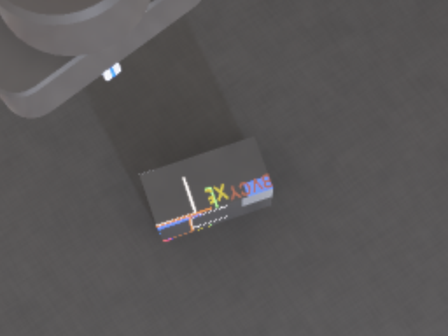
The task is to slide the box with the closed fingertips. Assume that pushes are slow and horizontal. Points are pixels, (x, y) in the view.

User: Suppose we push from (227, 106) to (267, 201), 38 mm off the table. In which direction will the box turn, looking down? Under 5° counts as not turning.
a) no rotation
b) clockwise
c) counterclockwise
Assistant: b
